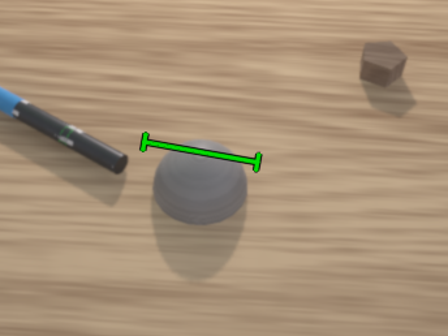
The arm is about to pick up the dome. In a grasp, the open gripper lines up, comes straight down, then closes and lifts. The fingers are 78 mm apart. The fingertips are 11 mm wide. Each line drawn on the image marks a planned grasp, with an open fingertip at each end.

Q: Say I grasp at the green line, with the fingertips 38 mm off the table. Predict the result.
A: The fingers miss it, and close on air.
